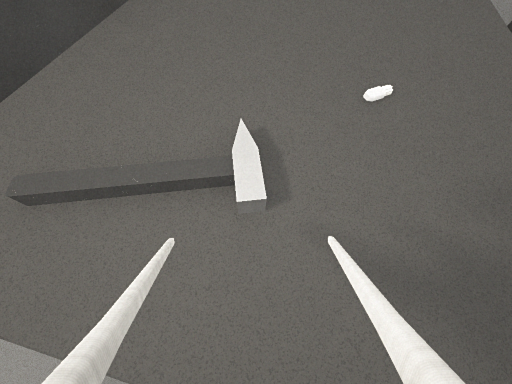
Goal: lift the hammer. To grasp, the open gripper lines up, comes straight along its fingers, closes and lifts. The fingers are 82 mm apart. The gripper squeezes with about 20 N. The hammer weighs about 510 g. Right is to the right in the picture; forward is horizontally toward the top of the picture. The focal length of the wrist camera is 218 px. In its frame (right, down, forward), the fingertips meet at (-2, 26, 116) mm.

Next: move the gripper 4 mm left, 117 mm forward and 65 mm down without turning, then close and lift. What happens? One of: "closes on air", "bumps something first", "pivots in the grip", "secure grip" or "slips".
secure grip

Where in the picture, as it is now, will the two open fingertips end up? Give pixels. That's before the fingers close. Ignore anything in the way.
(210, 150) and (288, 149)
